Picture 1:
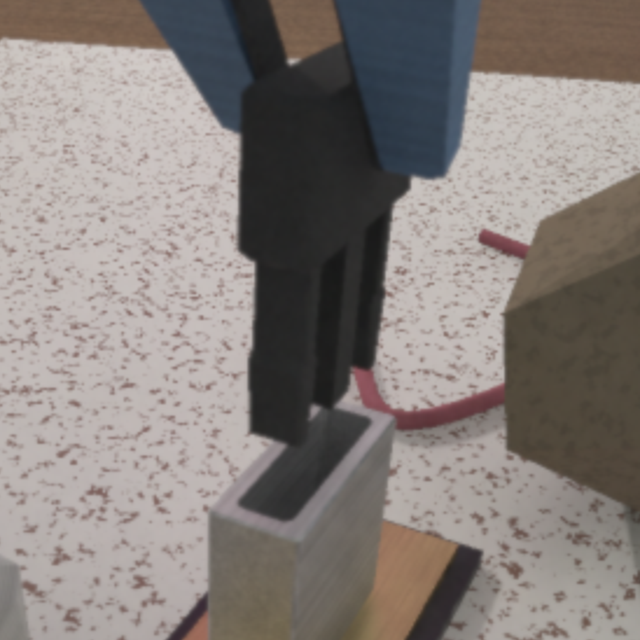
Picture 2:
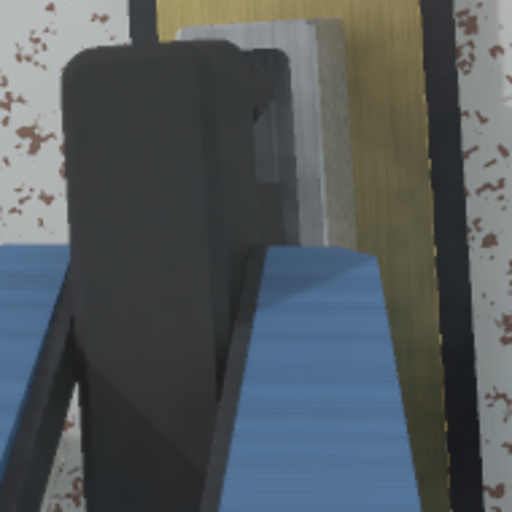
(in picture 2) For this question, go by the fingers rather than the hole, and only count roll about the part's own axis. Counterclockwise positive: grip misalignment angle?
+4°
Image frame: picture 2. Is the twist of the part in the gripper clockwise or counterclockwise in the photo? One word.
counterclockwise
